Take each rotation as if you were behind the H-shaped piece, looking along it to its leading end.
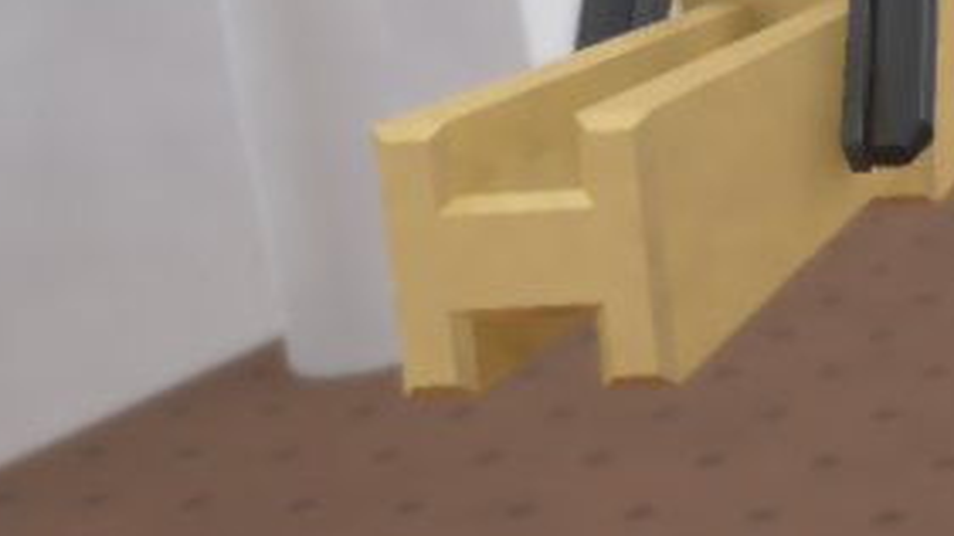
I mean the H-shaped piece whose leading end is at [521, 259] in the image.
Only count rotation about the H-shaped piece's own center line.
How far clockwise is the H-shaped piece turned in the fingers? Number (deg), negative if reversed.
-3
